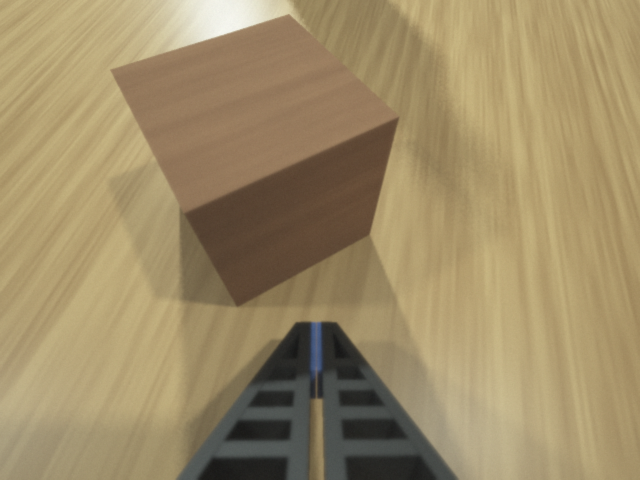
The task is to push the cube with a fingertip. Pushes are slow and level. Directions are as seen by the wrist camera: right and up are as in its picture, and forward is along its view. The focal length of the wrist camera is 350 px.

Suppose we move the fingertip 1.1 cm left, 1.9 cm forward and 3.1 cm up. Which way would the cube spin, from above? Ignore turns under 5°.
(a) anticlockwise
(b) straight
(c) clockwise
b

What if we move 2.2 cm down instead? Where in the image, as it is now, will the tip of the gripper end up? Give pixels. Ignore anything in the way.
(316, 413)

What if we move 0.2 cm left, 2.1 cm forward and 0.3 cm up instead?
(310, 309)
